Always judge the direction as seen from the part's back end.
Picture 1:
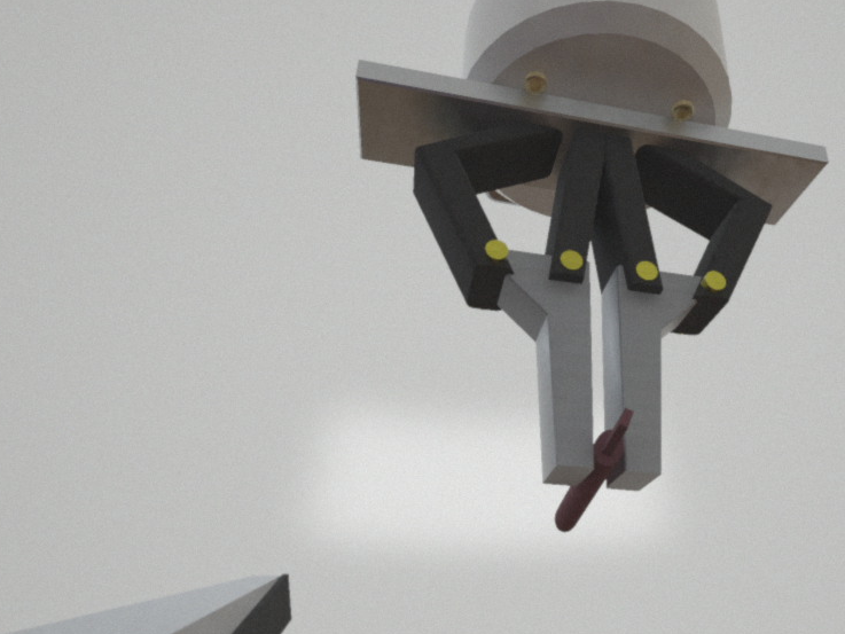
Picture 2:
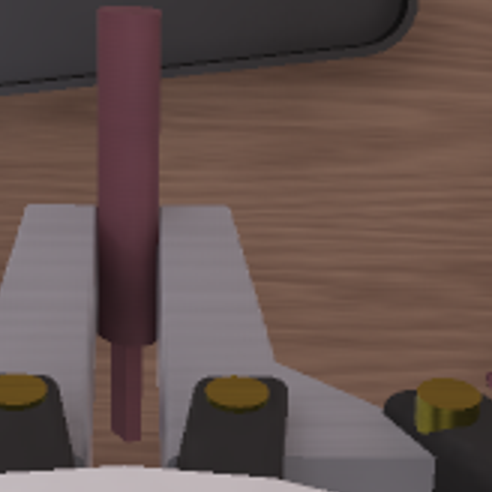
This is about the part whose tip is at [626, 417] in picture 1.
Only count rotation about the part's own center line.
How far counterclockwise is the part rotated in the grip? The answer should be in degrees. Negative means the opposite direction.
23
